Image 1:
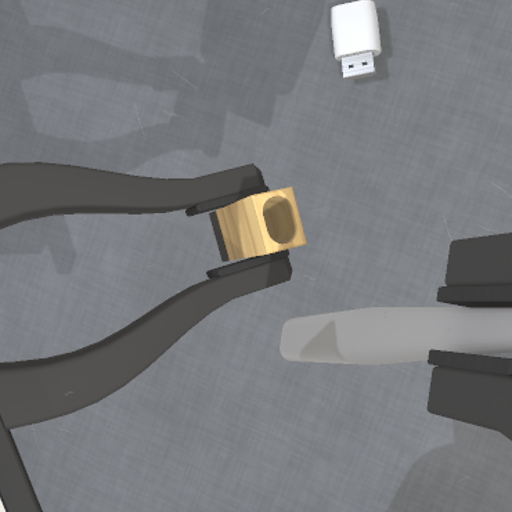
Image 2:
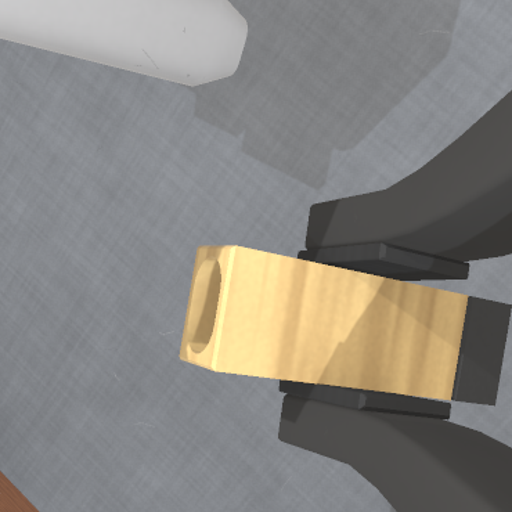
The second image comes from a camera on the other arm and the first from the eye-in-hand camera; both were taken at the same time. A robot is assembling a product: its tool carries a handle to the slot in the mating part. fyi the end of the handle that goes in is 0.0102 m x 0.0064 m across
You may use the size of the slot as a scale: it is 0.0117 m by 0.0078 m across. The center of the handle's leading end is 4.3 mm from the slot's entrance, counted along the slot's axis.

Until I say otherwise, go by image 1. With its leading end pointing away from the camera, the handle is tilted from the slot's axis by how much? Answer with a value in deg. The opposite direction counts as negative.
3

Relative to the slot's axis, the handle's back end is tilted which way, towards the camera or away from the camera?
towards

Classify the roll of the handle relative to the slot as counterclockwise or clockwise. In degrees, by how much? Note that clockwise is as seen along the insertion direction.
clockwise, 26°
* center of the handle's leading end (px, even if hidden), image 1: (289, 339)
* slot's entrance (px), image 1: (280, 220)
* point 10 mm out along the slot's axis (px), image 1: (294, 216)
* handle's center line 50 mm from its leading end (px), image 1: (365, 336)
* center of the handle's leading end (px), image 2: (235, 47)
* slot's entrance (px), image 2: (203, 304)
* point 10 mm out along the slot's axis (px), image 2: (123, 291)
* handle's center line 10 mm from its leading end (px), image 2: (149, 22)
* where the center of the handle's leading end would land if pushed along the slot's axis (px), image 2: (270, 59)
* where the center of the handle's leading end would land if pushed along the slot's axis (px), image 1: (283, 338)

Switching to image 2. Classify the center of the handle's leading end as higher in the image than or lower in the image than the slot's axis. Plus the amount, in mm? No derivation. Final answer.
higher, 28.9 mm

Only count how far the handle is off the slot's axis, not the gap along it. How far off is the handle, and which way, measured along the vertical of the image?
28.9 mm toward the top

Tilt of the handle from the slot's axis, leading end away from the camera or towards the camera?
away

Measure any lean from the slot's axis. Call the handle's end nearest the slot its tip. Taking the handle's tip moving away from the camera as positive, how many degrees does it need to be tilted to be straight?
-3°
